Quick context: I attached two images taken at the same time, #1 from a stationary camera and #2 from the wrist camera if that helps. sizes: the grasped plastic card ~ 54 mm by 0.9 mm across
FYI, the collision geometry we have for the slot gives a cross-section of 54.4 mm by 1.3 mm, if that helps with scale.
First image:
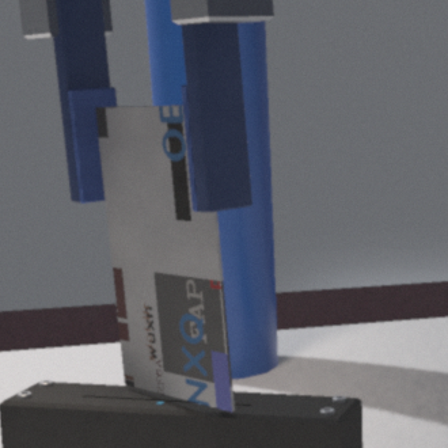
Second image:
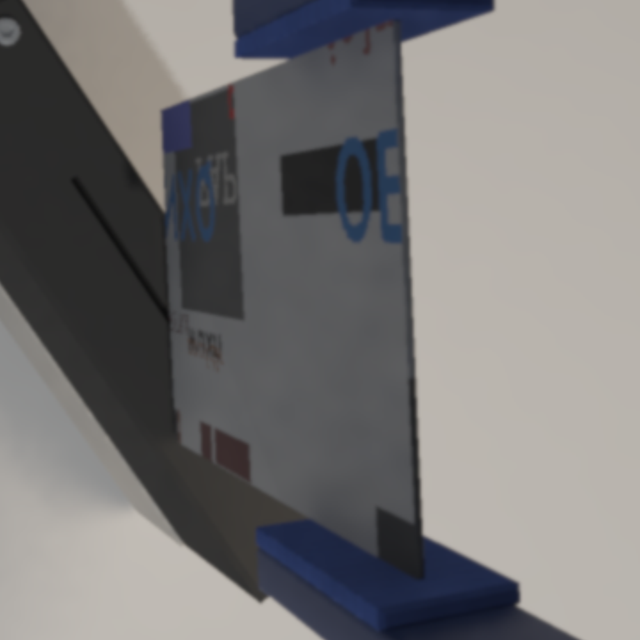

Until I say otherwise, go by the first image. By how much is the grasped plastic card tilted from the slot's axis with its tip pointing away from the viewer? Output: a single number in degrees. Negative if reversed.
-1

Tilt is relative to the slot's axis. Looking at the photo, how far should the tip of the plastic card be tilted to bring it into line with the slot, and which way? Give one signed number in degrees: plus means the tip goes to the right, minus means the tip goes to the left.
-2°

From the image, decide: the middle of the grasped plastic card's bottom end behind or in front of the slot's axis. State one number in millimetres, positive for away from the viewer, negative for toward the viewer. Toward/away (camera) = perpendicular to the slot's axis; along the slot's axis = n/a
-6

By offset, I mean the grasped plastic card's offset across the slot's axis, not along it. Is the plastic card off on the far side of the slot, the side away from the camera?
No

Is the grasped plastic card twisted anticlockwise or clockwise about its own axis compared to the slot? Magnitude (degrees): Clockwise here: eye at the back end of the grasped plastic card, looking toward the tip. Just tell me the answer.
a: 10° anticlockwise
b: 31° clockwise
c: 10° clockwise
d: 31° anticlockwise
b

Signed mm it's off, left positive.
-3 mm

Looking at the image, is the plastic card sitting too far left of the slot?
No

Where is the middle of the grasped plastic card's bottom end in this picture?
(177, 397)

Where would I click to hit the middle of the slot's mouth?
(165, 400)

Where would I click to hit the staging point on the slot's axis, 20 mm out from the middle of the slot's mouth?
(161, 336)

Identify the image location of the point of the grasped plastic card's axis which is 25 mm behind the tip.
(169, 315)

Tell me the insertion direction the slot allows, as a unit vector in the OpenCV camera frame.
[0.00, 0.98, 0.21]

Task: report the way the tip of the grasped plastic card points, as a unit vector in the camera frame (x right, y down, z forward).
[0.05, 0.98, 0.19]

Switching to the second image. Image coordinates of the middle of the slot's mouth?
(167, 315)

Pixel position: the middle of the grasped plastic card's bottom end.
(170, 275)

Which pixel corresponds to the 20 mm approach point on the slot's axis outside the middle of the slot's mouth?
(199, 318)

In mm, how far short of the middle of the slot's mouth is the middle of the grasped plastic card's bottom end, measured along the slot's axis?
2 mm

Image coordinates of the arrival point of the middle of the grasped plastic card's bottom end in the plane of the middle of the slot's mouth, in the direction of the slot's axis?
(167, 275)

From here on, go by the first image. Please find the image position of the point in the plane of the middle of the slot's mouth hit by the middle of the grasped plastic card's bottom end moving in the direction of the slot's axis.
(177, 405)

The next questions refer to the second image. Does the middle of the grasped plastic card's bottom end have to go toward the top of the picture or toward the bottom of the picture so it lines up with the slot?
Down

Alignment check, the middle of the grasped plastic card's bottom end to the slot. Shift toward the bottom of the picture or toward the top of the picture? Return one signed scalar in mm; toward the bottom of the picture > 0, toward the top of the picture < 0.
+7
